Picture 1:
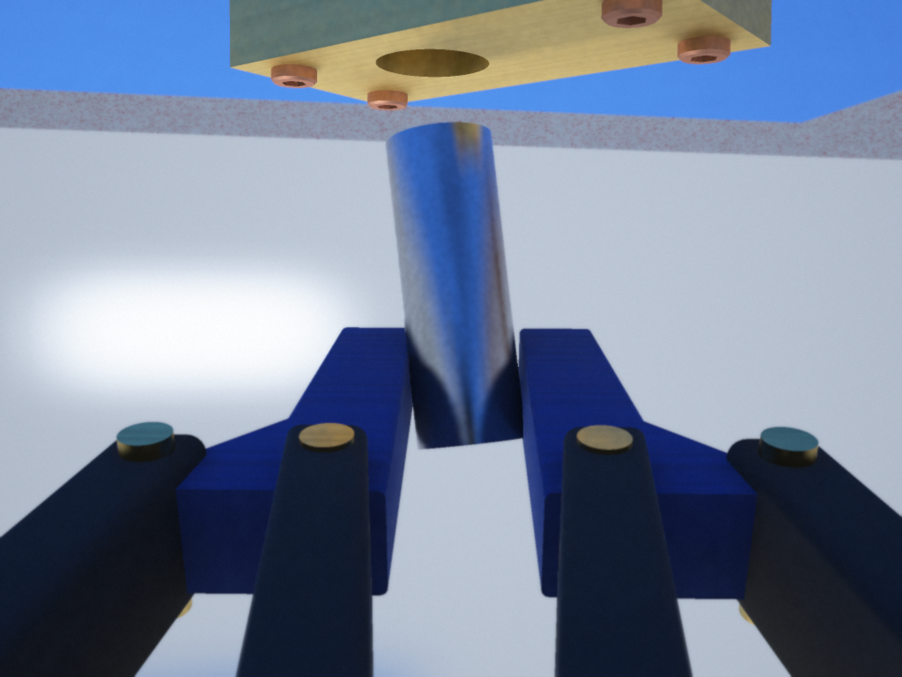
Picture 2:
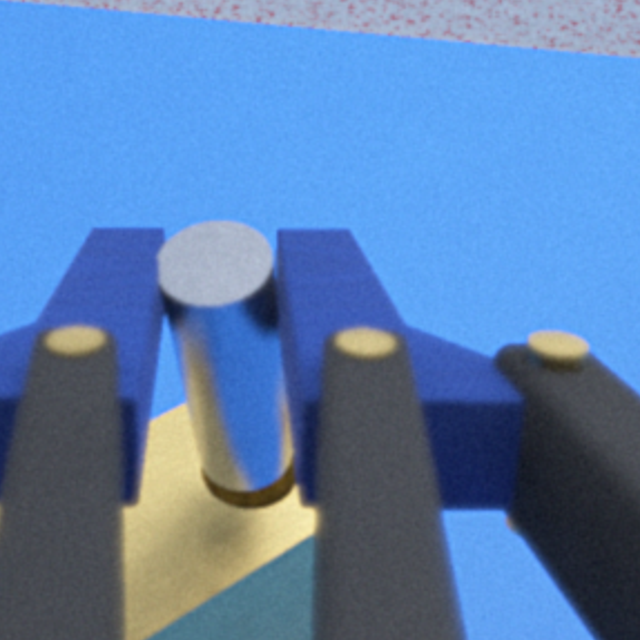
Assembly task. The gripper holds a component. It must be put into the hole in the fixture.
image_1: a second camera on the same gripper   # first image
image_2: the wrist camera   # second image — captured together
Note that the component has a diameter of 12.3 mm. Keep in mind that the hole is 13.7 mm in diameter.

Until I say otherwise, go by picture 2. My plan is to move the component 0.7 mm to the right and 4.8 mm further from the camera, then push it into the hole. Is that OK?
No. Swing the component's rear end 6 degrees to the right and 8 degrees further from the camera, pivoting on its tip. Then make that move, and slide it straight in.
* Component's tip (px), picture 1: (438, 139)
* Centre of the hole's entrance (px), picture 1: (432, 63)
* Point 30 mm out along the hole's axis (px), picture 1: (431, 313)
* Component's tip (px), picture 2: (245, 448)
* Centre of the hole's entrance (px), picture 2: (249, 469)
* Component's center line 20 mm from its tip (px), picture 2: (229, 352)
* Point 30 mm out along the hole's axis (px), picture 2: (255, 307)
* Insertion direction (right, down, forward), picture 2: [0.00, 0.80, 0.61]
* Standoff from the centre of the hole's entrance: 9.8 mm
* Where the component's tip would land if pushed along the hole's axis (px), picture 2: (243, 496)
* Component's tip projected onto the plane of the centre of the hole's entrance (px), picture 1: (438, 53)
